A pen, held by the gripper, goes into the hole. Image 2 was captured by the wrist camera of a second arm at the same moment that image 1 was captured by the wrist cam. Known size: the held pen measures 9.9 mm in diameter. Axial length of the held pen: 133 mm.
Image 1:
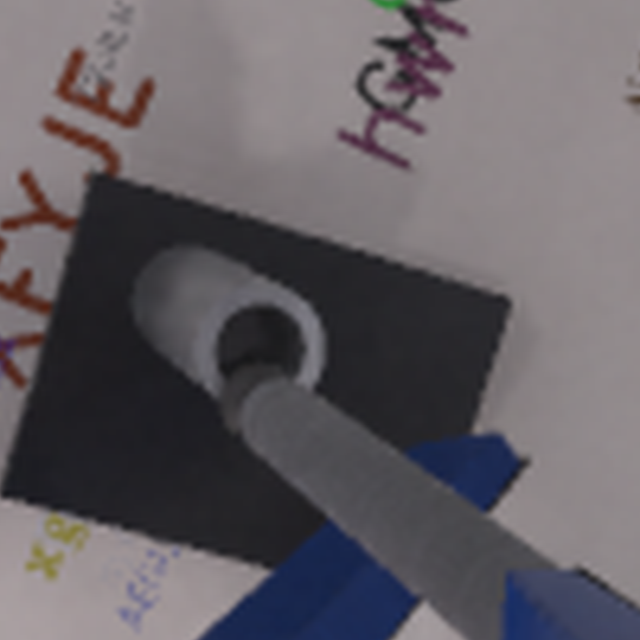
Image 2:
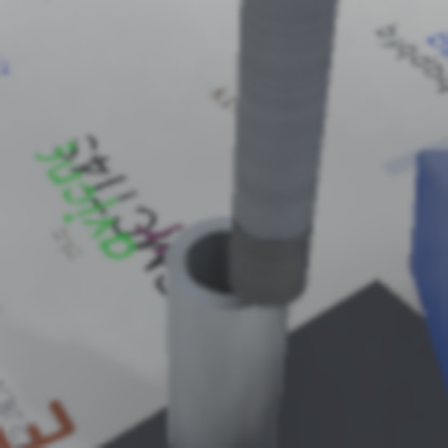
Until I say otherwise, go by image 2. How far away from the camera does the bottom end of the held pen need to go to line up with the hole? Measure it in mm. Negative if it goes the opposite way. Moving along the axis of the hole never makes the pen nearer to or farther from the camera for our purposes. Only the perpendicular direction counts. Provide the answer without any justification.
3.8
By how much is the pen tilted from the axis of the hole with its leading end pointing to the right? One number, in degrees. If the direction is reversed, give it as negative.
-0.1
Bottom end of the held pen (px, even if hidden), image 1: (256, 400)
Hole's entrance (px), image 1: (260, 350)
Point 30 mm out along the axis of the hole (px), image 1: (319, 390)
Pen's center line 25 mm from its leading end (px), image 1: (303, 437)
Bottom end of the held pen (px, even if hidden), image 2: (267, 284)
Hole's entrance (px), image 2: (228, 261)
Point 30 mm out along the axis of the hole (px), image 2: (235, 78)
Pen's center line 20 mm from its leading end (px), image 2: (276, 168)
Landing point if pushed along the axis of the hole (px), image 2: (267, 285)
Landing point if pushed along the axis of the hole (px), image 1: (255, 400)
